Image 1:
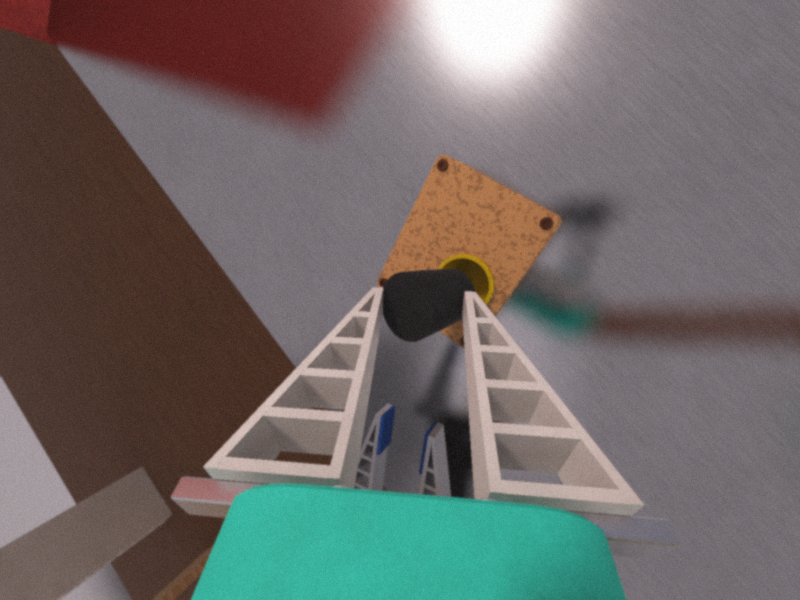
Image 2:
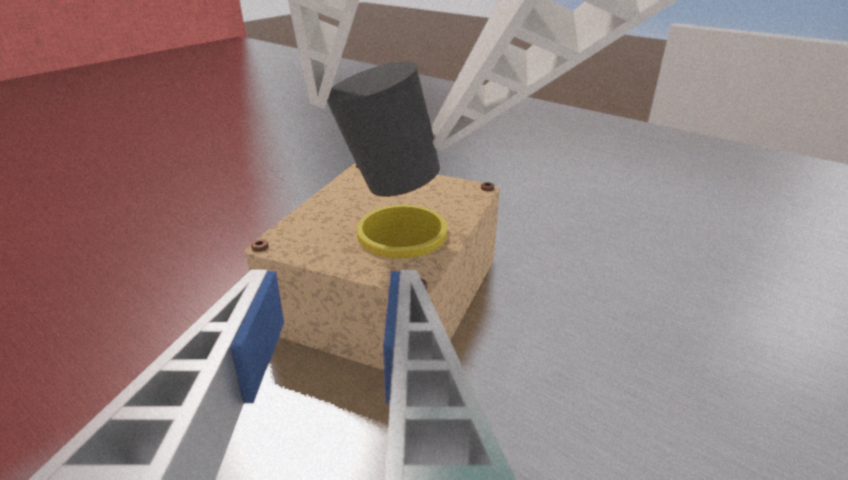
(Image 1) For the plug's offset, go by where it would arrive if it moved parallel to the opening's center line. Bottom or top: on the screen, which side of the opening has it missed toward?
bottom
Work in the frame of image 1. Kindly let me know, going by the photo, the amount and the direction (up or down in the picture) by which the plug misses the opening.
Down, 1.3 mm
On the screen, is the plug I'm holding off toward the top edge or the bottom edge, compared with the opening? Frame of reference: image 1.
bottom
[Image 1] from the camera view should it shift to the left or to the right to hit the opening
to the left
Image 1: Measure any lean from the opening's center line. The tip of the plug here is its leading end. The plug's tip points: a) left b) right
b
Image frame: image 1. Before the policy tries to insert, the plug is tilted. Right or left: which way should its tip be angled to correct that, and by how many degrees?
Left, 16 degrees
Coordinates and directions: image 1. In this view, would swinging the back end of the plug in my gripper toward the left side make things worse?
Yes
